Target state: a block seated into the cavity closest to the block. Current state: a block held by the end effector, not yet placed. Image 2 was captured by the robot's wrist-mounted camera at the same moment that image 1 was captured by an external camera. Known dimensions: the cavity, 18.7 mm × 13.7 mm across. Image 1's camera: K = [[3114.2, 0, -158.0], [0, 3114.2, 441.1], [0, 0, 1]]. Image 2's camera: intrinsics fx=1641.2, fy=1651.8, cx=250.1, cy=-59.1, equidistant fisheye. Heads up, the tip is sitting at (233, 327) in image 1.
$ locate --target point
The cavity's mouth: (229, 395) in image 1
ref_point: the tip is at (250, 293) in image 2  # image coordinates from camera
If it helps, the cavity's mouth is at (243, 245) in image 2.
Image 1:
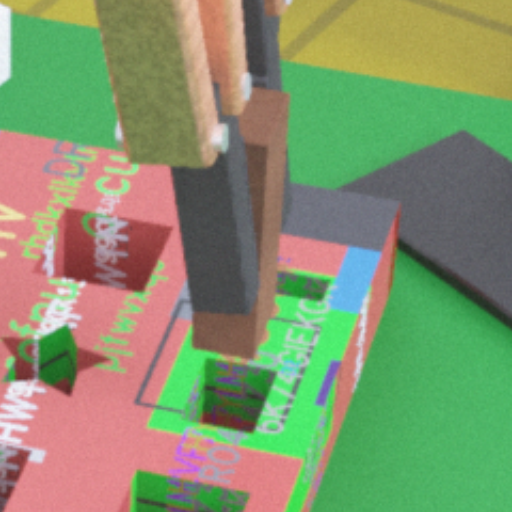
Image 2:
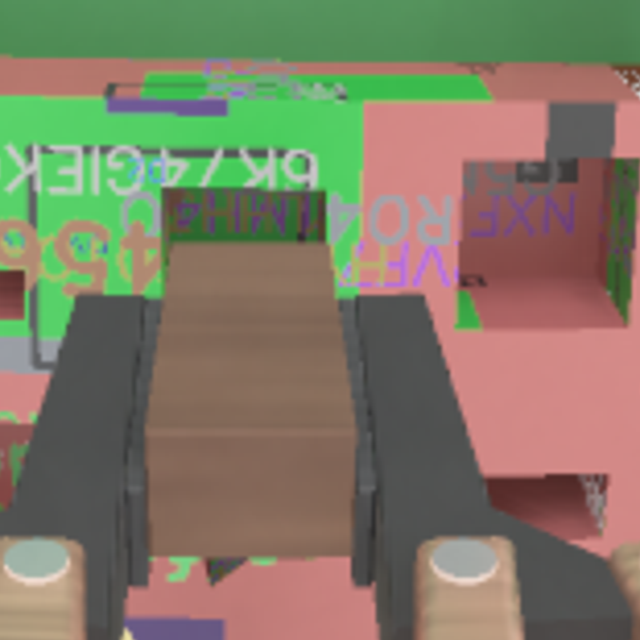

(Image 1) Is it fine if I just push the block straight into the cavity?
Yes. It's lined up and straight, so slide it straight in.
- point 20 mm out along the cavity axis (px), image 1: (234, 308)
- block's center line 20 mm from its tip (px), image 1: (238, 237)
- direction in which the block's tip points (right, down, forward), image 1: [0.03, 0.76, 0.65]
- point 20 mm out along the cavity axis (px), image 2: (242, 308)
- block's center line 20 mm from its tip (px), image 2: (250, 368)
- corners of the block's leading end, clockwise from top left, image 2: (171, 242), (329, 242), (327, 344), (173, 344)
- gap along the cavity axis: 16.2 mm
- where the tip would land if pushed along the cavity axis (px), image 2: (250, 244)
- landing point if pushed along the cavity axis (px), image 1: (228, 397)
